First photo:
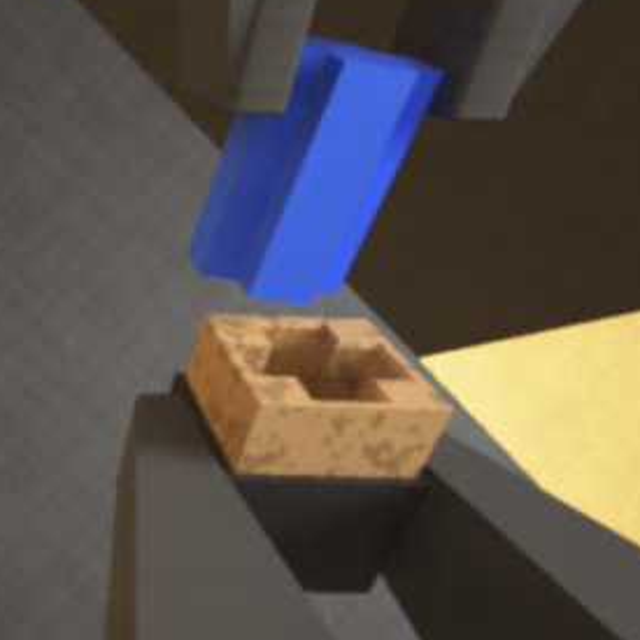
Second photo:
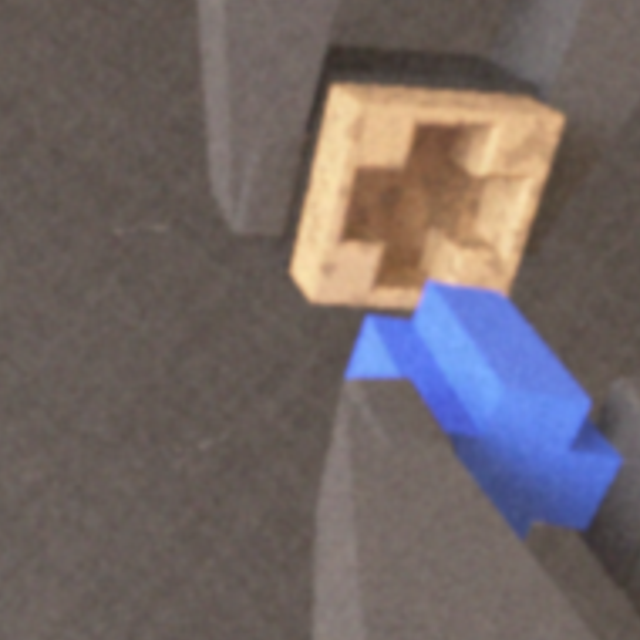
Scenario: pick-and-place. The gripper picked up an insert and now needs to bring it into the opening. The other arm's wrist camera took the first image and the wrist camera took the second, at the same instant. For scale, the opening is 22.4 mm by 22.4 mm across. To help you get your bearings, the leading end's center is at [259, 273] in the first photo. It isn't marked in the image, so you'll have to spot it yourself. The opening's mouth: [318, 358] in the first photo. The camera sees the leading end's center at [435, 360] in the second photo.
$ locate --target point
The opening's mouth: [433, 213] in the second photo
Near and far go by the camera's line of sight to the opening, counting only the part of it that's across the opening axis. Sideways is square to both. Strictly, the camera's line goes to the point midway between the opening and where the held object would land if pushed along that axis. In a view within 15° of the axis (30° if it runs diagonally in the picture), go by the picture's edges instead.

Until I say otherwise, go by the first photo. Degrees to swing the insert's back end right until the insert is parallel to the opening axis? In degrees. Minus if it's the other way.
-4

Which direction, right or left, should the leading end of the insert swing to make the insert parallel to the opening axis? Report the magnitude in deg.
Right, 4°

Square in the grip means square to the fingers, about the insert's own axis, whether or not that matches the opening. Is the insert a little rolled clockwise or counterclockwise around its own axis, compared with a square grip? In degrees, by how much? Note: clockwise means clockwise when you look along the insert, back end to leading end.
Clockwise, 7°

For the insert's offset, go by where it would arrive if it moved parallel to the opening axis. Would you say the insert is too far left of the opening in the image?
Yes

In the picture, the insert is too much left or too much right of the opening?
Too much left

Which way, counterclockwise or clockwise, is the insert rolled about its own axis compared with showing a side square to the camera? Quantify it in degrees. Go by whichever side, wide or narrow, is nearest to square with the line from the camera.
Counterclockwise, 23°

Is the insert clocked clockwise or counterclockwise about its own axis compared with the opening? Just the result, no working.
Clockwise

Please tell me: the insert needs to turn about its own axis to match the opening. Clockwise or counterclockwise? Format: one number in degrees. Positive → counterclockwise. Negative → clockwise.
4

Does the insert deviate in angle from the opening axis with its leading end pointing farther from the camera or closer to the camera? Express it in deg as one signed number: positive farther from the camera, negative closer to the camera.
-3

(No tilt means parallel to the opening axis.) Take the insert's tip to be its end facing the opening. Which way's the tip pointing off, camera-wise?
Toward the camera.

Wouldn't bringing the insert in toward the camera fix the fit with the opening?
Yes

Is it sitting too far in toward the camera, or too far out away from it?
Too far out away from it
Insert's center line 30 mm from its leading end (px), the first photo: [342, 72]
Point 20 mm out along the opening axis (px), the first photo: [372, 227]
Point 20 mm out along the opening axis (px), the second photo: [491, 264]
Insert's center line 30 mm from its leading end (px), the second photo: [501, 468]
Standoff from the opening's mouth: 5 mm
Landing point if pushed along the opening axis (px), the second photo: [423, 346]
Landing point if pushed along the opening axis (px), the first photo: [250, 300]
